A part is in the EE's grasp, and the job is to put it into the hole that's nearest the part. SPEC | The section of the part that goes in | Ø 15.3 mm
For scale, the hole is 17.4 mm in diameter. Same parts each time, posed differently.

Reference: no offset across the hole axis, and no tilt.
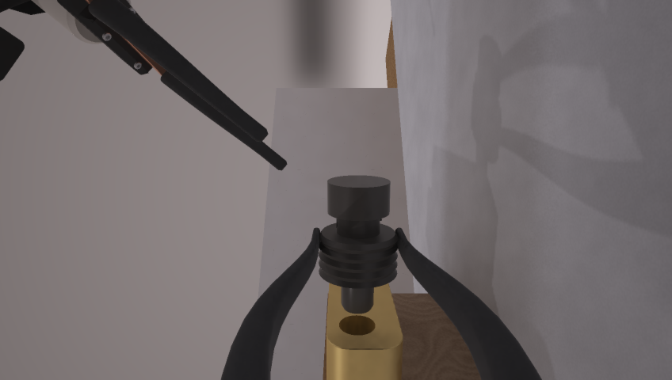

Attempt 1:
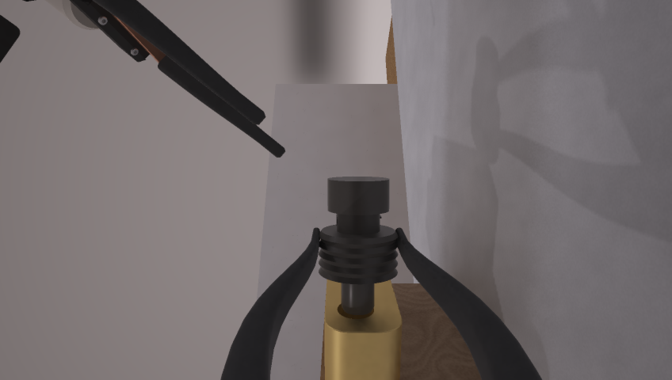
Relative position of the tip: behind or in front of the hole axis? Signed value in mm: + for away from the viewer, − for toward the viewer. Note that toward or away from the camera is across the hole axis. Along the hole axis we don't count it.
-2.9

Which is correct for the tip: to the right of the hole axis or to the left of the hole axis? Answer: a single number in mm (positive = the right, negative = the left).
1.0

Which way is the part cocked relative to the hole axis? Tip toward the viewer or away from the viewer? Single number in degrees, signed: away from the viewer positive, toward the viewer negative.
-6

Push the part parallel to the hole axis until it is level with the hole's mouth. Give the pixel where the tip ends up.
(357, 312)

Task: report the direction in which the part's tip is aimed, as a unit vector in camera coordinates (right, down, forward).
[0.00, 0.99, 0.11]

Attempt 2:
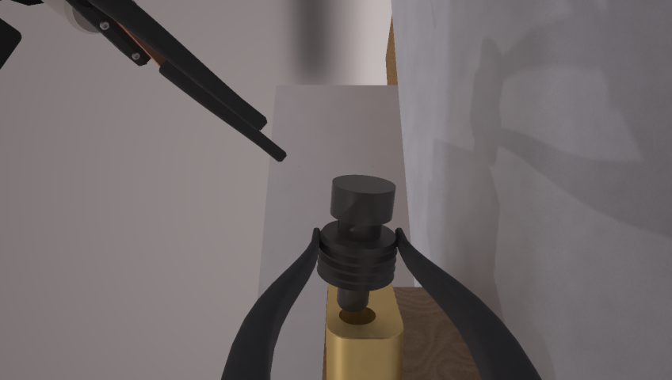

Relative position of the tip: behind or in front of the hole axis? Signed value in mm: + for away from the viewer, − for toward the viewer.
3.9

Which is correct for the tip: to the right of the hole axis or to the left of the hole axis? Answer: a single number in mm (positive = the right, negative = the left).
-2.6

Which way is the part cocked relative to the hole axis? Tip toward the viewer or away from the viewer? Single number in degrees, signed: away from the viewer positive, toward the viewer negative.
5

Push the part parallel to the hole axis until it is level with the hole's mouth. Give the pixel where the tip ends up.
(352, 310)

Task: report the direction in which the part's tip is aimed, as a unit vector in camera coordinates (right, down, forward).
[-0.08, 0.95, 0.30]

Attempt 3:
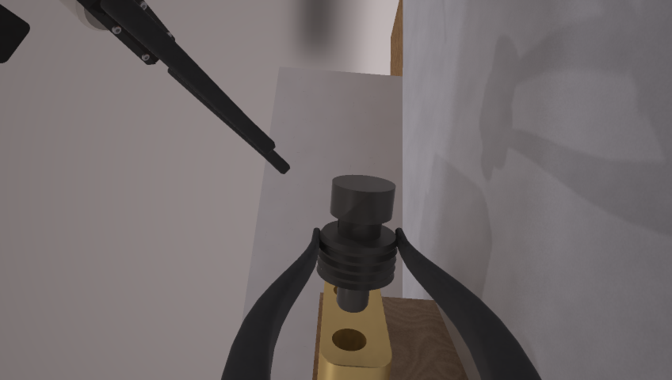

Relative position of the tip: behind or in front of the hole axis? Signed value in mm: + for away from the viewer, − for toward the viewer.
-2.6

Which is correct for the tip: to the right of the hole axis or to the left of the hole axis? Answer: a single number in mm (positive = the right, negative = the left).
-0.4

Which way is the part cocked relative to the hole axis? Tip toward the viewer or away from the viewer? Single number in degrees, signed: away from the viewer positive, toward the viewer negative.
0

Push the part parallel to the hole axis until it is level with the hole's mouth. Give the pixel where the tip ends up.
(348, 342)

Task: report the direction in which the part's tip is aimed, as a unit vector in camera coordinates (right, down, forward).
[-0.08, 0.96, 0.28]

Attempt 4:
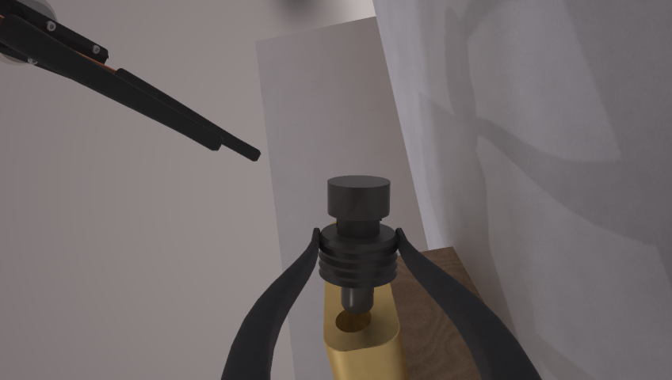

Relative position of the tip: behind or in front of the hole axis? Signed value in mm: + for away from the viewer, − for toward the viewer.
2.6

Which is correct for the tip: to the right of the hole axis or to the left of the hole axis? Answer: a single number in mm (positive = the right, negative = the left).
3.1

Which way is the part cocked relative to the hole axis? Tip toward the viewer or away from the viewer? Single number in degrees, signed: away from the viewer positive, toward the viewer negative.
-9

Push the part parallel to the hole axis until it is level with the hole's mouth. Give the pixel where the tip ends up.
(358, 314)

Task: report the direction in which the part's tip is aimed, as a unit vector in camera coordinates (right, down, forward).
[0.00, 0.98, 0.22]

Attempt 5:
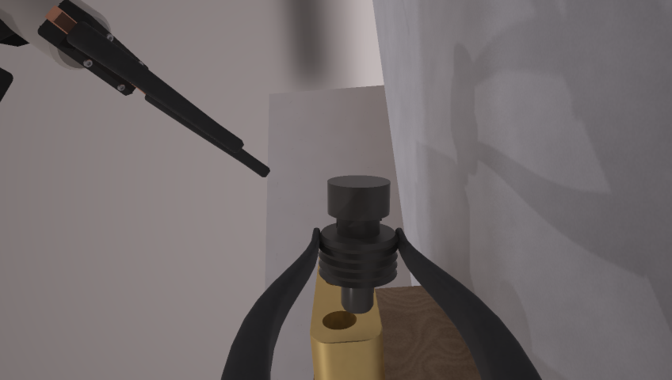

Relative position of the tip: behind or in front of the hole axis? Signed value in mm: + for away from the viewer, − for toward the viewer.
-9.4

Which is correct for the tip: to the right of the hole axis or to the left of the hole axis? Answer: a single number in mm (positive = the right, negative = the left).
9.2

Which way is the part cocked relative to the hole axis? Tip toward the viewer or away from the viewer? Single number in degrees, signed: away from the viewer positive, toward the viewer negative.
0

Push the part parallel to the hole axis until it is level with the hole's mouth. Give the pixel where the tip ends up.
(358, 329)

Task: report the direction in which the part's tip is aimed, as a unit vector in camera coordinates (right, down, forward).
[0.00, 0.98, 0.22]

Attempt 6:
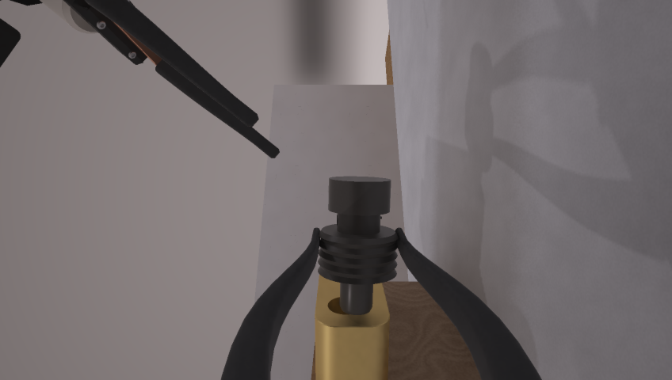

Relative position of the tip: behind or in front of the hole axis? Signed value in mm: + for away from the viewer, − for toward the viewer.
-8.7

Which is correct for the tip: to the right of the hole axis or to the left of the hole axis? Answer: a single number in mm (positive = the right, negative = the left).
5.0

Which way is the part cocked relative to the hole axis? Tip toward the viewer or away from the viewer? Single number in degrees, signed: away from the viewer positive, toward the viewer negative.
-6

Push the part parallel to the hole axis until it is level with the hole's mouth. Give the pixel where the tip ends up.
(355, 314)

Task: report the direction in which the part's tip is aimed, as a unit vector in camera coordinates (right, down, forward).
[-0.02, 0.99, 0.11]

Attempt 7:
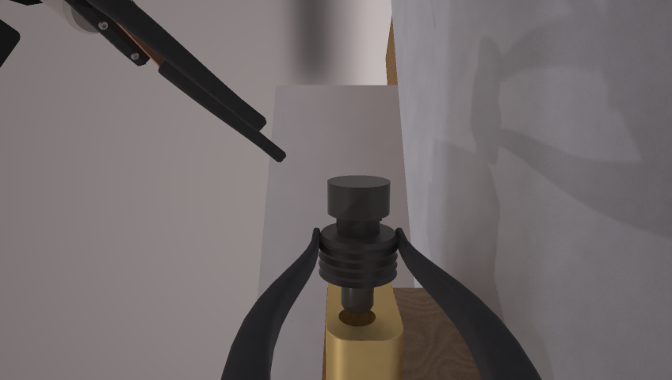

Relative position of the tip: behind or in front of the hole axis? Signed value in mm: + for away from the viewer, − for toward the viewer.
2.0

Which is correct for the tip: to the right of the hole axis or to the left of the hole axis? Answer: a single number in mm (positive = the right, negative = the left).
0.1

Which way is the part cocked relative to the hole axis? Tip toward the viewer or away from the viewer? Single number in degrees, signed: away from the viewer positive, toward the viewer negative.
0

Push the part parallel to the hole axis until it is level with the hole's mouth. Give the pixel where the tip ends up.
(357, 313)

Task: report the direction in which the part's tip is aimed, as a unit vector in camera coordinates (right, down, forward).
[0.00, 0.98, 0.22]
